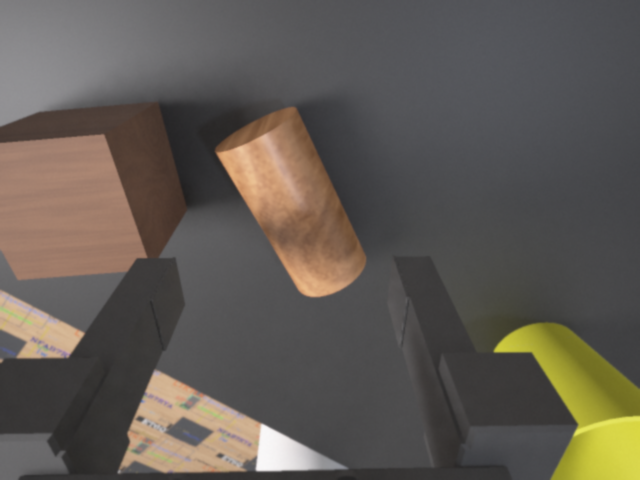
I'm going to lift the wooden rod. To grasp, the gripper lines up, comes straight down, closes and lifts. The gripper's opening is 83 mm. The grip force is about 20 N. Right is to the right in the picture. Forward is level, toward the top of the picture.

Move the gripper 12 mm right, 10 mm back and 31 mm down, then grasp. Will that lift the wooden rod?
No
